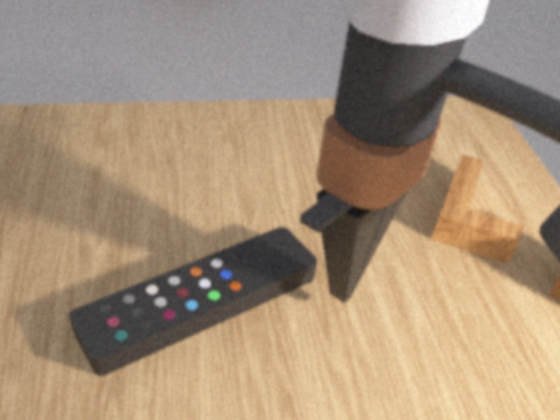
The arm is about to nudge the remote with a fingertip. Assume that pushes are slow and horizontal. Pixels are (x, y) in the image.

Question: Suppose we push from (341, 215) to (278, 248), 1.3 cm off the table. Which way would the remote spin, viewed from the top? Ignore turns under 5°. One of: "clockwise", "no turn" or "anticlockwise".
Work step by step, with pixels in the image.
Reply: In the image, it goes mostly left.
The center of mass is at (199, 294).
The push's line passes through the center of mass.
Pushing left, through the center of mass, slides it with almost no turn.
Answer: no turn
